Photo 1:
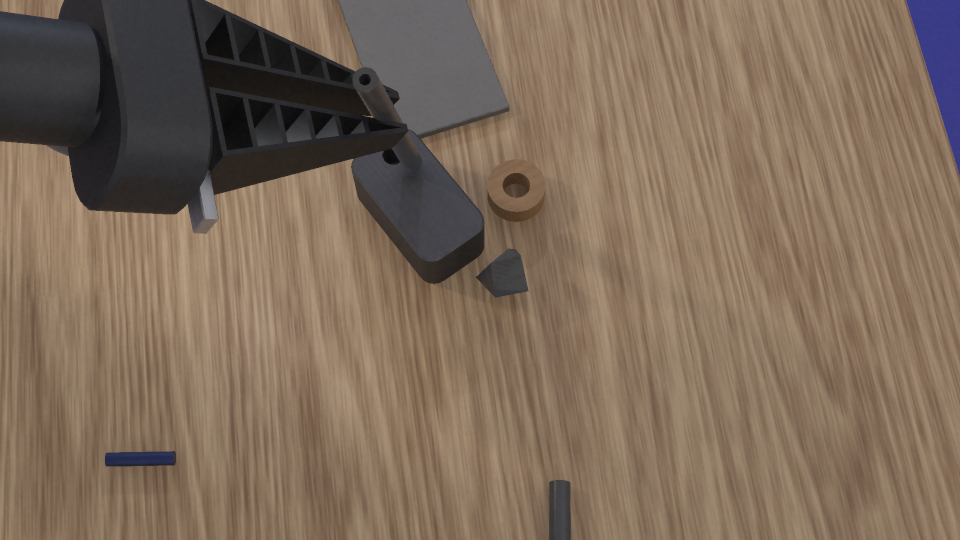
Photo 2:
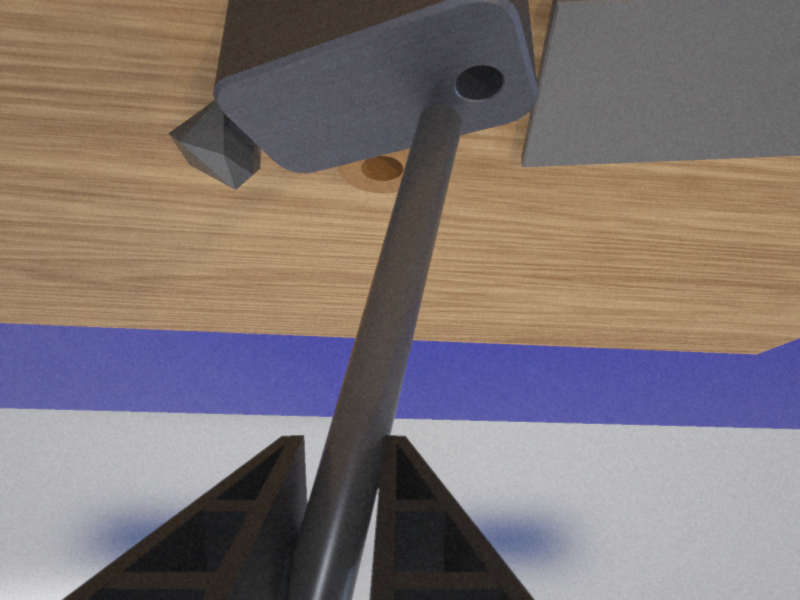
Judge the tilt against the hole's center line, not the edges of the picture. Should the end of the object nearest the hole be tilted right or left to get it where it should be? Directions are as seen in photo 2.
left

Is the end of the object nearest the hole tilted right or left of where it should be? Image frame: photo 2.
right

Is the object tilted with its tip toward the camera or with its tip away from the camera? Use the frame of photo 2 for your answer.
It's tilted 9° with its tip away from the camera.

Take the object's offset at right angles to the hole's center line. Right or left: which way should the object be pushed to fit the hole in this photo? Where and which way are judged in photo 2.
It should be pushed to the right.

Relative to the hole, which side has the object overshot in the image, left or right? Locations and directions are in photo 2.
Left

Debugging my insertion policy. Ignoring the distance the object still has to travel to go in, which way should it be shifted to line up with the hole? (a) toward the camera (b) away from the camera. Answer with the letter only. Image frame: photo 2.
a
